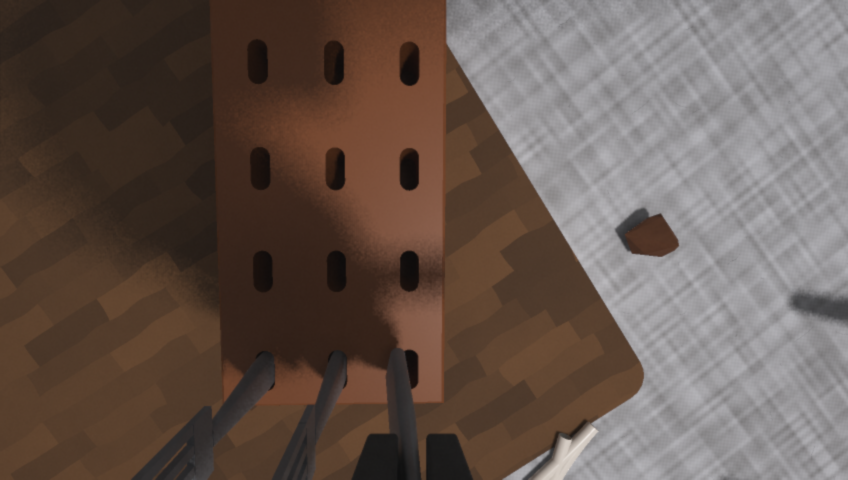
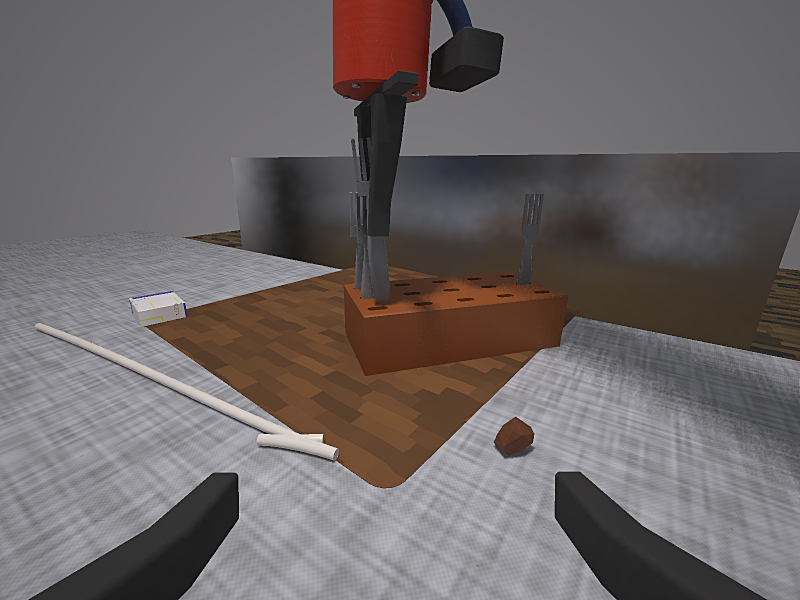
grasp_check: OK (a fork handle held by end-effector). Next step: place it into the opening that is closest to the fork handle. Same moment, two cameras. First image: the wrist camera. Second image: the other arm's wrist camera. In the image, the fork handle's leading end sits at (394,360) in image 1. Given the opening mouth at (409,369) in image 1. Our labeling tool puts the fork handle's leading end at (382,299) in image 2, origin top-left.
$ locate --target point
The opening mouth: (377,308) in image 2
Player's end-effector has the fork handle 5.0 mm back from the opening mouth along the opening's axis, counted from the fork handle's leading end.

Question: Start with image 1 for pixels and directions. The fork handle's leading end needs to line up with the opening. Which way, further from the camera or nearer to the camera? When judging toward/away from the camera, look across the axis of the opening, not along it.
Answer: further
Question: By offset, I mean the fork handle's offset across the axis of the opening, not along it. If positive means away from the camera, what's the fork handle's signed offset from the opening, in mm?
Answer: -5.6 mm
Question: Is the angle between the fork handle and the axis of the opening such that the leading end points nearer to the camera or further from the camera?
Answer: nearer
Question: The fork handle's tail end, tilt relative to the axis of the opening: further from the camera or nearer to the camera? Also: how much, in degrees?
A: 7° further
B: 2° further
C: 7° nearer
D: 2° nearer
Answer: A
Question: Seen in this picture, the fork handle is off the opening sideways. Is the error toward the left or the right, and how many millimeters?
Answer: Toward the left, 5.7 mm
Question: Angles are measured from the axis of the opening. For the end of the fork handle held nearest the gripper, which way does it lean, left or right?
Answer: right
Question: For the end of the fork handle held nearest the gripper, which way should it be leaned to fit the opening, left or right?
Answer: left
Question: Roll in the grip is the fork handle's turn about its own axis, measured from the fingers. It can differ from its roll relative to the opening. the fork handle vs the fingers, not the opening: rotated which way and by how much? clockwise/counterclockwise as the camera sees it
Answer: clockwise, 12°
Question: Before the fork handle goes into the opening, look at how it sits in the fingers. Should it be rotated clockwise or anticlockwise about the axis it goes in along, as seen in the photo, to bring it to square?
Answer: It should be rotated anticlockwise.
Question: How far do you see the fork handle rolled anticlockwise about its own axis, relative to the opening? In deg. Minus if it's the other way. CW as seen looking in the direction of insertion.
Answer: -12
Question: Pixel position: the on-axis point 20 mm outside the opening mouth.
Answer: (410,391)
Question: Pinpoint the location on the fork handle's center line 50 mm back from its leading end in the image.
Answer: (405,449)
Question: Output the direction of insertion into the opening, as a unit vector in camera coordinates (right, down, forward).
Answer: [-0.03, -0.07, 1.00]
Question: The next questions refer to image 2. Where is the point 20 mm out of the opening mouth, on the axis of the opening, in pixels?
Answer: (377,284)
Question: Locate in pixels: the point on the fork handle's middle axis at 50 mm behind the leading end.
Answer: (375,239)
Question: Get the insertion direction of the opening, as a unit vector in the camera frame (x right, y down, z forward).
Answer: [-0.01, 0.94, 0.33]
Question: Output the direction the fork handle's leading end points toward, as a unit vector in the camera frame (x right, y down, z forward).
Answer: [0.08, 0.90, 0.43]
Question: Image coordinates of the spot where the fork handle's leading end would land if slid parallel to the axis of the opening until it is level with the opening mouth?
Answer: (382,305)
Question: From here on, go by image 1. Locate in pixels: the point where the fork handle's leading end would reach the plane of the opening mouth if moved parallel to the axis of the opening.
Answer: (394,355)
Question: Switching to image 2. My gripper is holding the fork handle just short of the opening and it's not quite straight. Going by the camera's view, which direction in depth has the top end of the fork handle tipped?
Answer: Toward the camera
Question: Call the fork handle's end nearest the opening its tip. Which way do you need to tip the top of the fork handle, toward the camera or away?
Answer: away
